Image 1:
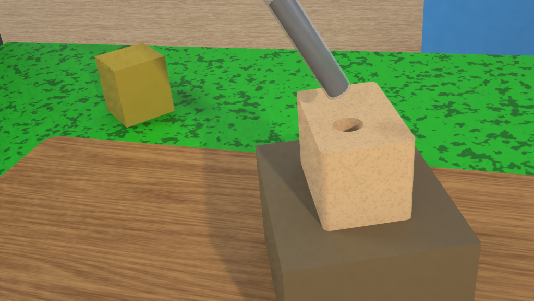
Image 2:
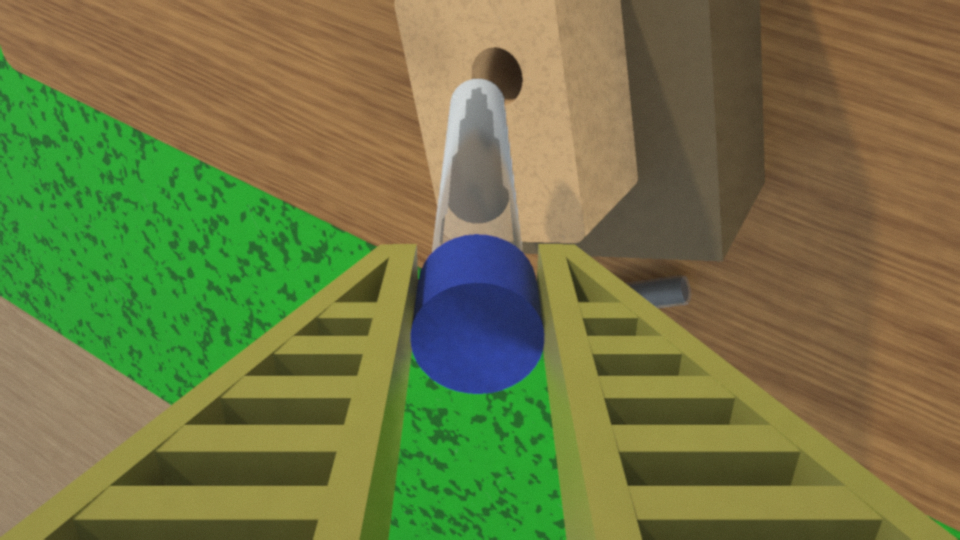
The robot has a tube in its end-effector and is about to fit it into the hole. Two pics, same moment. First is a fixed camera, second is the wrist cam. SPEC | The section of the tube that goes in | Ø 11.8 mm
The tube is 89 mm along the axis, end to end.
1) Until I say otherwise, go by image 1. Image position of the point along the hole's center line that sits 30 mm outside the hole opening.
(347, 61)
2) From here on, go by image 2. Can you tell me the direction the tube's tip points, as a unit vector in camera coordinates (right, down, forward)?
[0.00, -0.48, 0.88]
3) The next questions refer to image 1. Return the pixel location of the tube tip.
(340, 92)
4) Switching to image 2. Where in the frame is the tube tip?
(477, 105)
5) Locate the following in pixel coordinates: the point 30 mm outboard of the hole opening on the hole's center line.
(426, 109)
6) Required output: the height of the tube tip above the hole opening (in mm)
14.7 mm
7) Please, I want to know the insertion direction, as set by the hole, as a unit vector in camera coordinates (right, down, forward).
[0.48, -0.42, 0.77]
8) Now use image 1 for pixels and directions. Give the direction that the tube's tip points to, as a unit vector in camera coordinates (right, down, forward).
[0.55, 0.74, 0.39]
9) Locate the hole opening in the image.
(347, 124)
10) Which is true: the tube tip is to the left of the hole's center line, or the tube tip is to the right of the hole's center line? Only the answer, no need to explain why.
left
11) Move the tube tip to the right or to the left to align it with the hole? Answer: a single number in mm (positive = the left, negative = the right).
-3.2
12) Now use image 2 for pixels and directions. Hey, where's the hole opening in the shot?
(496, 77)
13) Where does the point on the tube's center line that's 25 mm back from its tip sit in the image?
(477, 143)
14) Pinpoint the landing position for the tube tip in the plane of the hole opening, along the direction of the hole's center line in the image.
(508, 89)
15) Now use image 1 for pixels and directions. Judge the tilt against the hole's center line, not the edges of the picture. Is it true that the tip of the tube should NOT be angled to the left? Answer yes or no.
no
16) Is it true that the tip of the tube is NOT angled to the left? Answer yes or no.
yes
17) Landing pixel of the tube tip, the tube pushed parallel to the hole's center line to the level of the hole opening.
(340, 122)
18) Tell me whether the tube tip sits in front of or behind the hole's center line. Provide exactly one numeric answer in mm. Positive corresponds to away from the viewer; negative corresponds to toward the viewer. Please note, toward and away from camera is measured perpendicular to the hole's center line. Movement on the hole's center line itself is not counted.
2.5
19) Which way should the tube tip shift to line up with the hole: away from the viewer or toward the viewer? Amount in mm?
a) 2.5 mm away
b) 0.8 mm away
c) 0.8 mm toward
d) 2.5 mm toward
d
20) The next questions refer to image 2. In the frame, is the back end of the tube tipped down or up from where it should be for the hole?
down
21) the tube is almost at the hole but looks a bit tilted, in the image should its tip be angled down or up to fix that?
its tip should be angled down.
